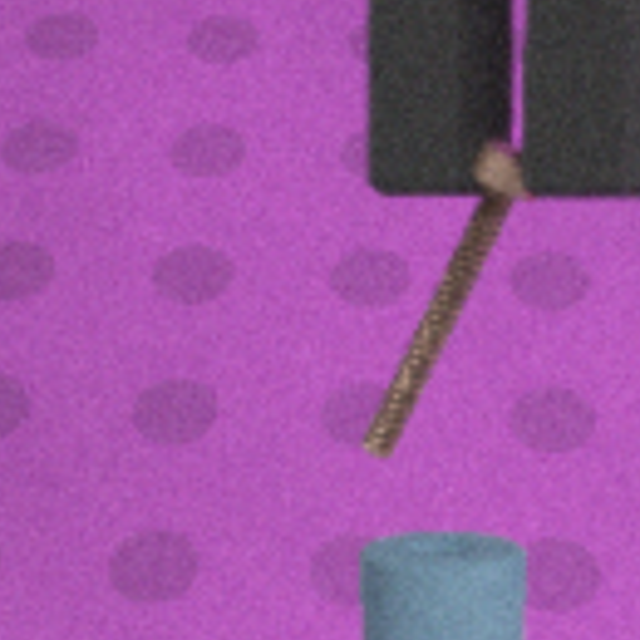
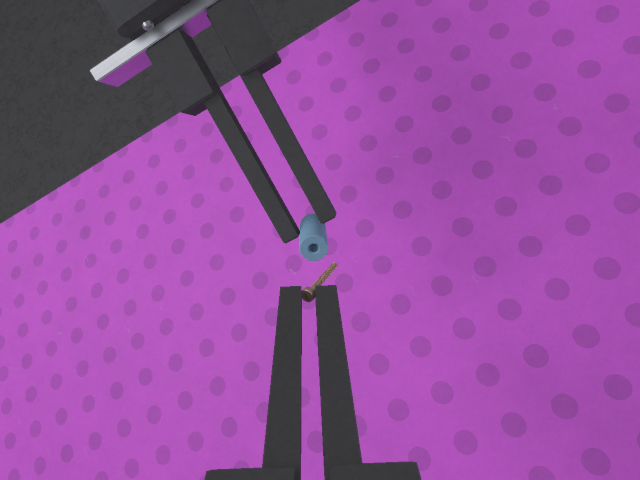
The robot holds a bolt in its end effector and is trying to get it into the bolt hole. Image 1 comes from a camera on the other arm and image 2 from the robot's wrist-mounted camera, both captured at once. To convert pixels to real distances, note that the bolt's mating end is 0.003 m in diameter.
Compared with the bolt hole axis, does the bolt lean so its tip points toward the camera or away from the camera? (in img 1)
Away

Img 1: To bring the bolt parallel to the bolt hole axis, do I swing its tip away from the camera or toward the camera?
Toward

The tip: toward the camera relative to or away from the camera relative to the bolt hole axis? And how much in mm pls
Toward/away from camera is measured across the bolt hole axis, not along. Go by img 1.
Away, 9.0 mm

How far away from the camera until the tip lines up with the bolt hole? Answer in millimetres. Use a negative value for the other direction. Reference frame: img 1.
-9.0

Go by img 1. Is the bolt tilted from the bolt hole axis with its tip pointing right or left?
Left

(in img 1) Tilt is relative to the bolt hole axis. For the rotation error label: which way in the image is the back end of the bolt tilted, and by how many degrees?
Right, 24.6°
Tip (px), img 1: (375, 450)
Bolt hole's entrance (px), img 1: (443, 547)
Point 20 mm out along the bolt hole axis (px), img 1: (443, 293)
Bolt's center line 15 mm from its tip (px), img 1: (451, 293)
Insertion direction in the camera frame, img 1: [0.00, 0.98, 0.21]
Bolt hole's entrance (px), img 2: (313, 248)
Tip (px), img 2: (334, 264)
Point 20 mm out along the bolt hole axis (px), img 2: (314, 269)
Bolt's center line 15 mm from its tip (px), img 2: (320, 281)
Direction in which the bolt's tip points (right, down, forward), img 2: [0.43, -0.40, 0.81]
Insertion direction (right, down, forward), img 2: [-0.03, -0.41, 0.91]
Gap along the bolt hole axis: 6.2 mm
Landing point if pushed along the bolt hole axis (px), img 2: (334, 258)
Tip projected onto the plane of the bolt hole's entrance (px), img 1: (376, 524)

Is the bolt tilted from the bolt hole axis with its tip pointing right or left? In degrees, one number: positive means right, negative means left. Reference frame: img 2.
27.7

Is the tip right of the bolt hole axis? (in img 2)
Yes
